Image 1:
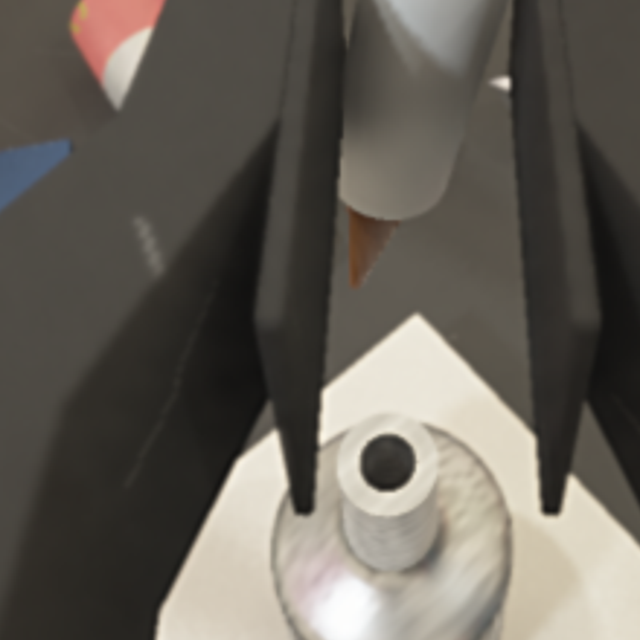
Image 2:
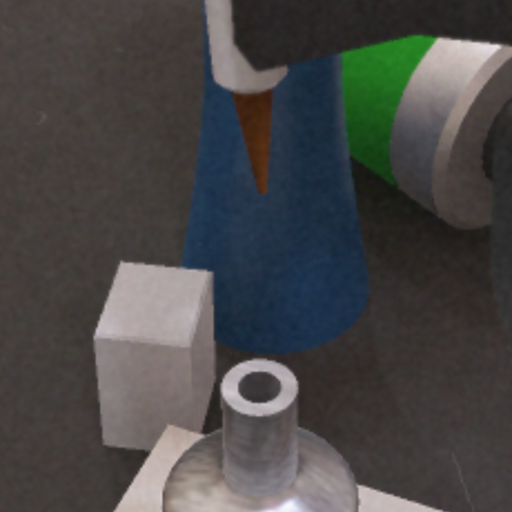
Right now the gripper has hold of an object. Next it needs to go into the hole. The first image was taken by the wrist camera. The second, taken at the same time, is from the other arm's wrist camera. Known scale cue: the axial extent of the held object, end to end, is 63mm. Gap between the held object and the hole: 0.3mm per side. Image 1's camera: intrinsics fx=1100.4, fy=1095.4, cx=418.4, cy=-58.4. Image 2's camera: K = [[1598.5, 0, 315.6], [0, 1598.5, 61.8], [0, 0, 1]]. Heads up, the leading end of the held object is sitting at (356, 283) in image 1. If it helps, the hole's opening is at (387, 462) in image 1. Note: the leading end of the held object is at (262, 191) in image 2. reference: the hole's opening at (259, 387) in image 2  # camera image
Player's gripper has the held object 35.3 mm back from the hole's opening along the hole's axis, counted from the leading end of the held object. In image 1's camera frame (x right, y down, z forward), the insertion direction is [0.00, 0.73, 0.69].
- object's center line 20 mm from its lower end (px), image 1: (396, 132)
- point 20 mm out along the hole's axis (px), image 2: (258, 276)
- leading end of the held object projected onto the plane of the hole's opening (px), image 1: (371, 461)
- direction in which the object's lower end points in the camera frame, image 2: [0.07, 0.90, 0.43]
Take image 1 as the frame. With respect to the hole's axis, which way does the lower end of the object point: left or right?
left
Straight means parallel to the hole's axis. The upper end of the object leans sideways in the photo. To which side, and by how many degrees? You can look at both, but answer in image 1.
Right, 10.2°
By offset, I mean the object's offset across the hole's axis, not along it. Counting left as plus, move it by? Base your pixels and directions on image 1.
-2 mm
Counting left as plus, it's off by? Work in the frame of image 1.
2 mm
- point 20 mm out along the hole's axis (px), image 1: (382, 372)
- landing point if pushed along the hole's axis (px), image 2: (263, 395)
